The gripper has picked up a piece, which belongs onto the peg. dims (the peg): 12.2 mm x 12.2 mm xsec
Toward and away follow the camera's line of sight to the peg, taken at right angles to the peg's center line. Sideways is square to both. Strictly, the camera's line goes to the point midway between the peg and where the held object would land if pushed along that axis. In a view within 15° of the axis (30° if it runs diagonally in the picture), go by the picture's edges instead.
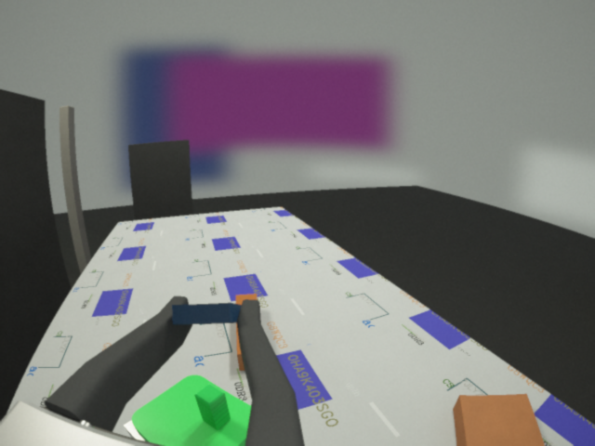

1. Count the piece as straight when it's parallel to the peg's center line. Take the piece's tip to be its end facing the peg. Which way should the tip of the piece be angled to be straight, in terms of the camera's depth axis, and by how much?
Away from the camera, 34°
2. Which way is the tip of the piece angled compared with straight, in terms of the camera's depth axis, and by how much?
Toward the camera, 34°
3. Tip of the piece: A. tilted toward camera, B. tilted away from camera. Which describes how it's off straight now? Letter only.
A
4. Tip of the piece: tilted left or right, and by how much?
Left by 7°
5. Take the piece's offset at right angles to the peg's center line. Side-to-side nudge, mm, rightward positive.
-8.1 mm
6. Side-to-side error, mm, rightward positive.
8.1 mm
